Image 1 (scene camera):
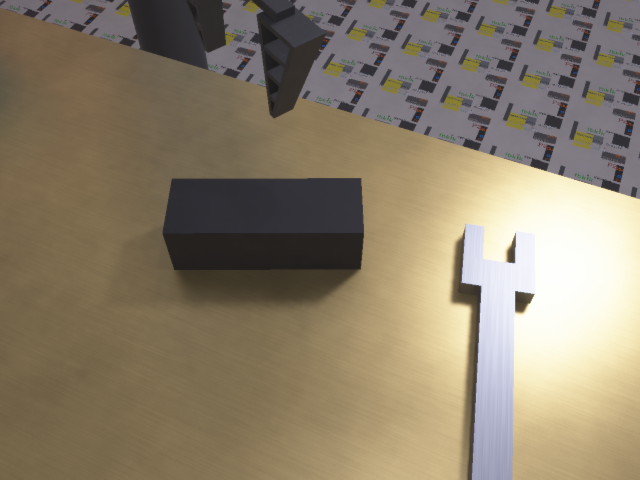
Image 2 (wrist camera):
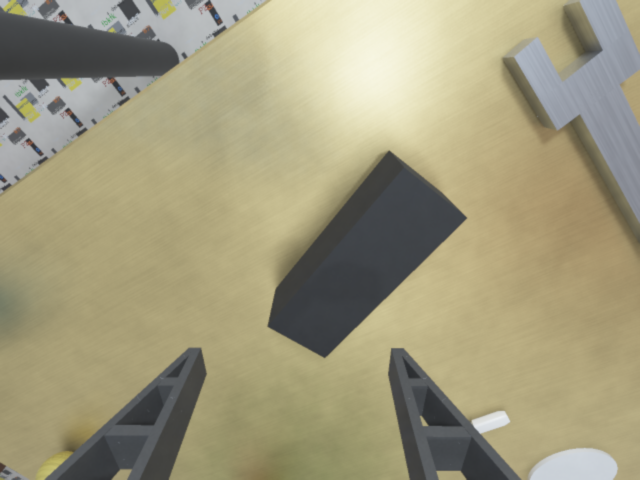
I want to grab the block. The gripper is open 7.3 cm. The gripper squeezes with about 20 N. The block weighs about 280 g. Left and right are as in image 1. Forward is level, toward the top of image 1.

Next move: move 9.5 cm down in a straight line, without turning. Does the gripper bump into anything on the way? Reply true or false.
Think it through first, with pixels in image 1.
Path of the gripper's tip: (246, 78) to (258, 177)
Height above the table: 12.9 cm to 3.4 cm
After 8.5 cm, a finger hits the block at (280, 206).
Answer: true
